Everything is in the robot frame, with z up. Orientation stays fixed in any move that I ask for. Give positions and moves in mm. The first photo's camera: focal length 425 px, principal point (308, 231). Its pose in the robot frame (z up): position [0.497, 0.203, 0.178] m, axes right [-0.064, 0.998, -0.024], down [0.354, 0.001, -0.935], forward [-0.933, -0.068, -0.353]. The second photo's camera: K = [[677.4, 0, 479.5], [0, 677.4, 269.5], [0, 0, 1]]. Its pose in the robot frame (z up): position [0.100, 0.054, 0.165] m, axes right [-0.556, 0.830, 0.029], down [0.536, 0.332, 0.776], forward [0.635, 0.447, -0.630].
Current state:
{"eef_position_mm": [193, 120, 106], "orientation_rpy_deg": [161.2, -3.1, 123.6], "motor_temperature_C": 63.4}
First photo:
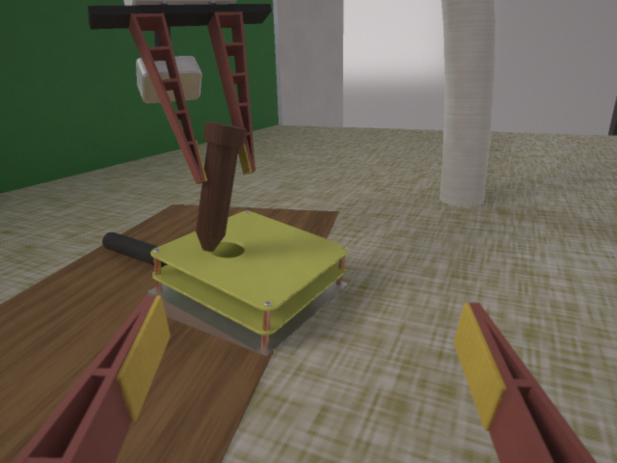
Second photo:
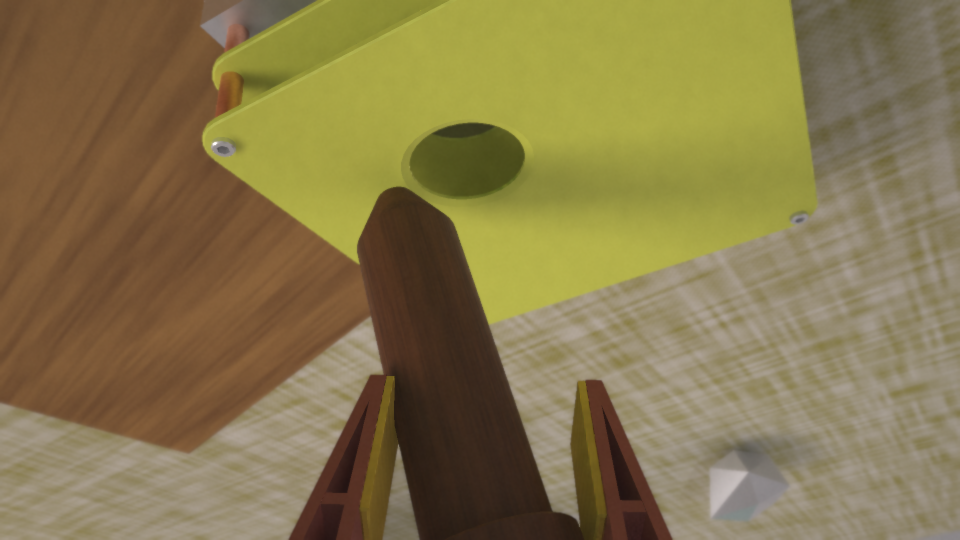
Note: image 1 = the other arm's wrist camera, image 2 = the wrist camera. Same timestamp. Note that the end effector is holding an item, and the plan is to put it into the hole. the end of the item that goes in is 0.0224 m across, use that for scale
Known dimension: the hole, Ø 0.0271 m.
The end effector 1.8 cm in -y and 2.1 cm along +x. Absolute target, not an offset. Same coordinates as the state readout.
[214, 102, 106]
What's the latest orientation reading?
[161.2, -3.1, 123.6]
